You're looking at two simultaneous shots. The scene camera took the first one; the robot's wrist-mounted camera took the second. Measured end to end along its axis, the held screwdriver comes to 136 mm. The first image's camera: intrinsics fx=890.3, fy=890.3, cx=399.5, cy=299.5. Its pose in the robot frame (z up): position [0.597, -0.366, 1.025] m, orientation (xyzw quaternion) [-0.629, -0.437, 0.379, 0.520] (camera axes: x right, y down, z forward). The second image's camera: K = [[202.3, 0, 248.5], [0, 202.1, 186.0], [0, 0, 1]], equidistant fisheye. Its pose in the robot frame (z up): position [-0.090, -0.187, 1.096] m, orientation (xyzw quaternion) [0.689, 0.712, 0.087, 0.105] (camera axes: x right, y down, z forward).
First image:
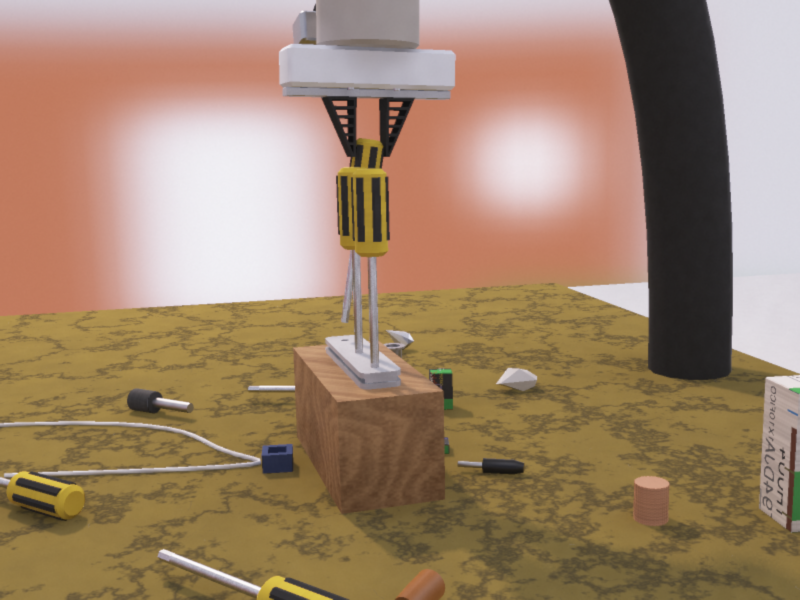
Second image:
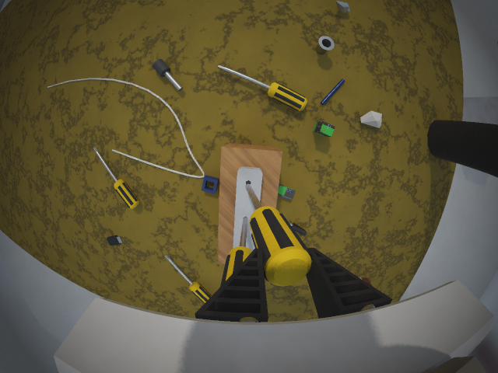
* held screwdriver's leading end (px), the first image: [344, 322]
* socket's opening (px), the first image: [345, 340]
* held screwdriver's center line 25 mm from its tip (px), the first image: [349, 289]
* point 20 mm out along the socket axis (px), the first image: [344, 314]
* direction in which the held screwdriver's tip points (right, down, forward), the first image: [-0.14, 0.98, 0.12]
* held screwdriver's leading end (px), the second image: [247, 186]
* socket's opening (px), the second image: [248, 183]
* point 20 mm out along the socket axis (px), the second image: [247, 188]
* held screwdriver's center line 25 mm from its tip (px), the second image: [251, 193]
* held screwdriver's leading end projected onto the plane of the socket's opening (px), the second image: [248, 183]
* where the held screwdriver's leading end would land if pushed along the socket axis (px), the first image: [345, 340]
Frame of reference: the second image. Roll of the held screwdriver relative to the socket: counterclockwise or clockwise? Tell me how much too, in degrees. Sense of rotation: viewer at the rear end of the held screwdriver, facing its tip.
Can't tell exactly from this view: probably between 9° clockwise and 37° counterclockwise. I'd look again from closer, or from another side.
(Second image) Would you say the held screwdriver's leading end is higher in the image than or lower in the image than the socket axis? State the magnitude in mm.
0.1 mm higher
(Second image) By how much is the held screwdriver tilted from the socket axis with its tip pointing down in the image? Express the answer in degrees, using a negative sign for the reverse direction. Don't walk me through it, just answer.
0
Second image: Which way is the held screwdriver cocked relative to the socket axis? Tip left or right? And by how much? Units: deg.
10° left
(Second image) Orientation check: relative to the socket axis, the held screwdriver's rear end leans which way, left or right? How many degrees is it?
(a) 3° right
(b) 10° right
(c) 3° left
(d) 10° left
b
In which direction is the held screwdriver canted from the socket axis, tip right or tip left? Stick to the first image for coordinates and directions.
left
